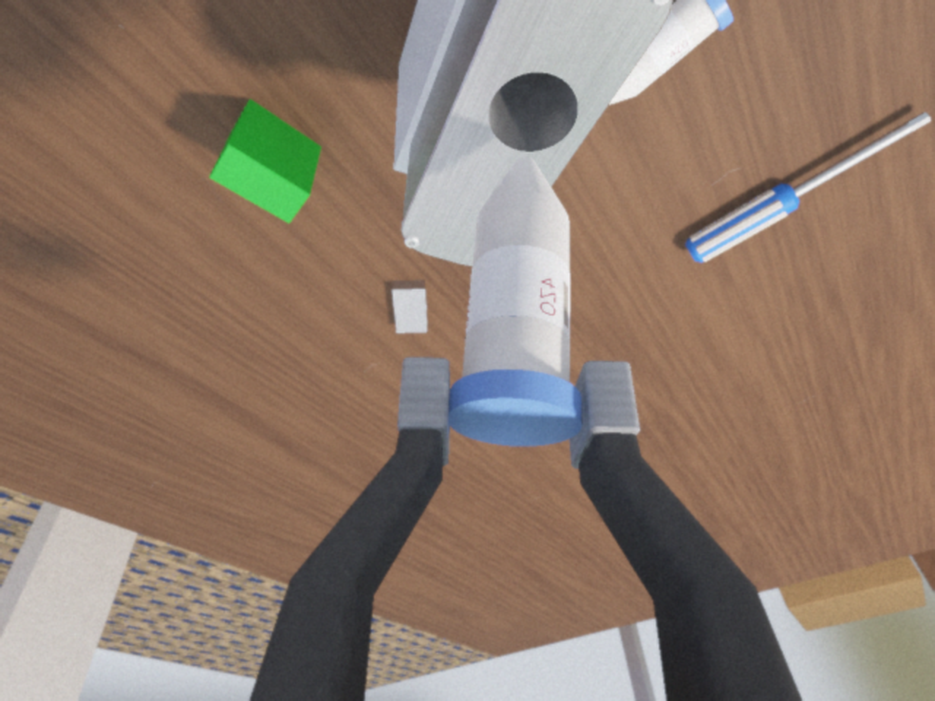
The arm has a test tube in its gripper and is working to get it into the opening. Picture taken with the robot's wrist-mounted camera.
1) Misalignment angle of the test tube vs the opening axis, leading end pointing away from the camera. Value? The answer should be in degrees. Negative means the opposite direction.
-3

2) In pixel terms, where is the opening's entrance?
(532, 114)

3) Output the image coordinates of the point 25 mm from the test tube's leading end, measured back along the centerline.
(521, 238)

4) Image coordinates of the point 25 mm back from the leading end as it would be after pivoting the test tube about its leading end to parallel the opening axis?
(529, 233)

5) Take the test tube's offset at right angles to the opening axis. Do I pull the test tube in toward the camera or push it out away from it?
Pull it in toward the camera, 5.0 mm.

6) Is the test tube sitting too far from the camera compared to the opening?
Yes

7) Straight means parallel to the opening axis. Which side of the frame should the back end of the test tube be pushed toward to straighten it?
Right

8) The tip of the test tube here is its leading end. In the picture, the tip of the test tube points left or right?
right

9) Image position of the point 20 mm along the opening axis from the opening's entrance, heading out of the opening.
(536, 163)

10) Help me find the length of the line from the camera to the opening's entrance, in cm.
16.5 cm

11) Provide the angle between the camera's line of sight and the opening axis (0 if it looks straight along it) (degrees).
35

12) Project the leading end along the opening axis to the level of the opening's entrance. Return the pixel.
(522, 131)

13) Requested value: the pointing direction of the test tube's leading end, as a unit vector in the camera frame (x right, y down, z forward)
[0.08, -0.88, 0.47]

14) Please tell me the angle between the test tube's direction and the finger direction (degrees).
5

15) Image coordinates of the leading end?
(524, 165)

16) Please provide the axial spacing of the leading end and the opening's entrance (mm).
14.0

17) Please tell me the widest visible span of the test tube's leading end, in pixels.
21

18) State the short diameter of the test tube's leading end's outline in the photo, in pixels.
16
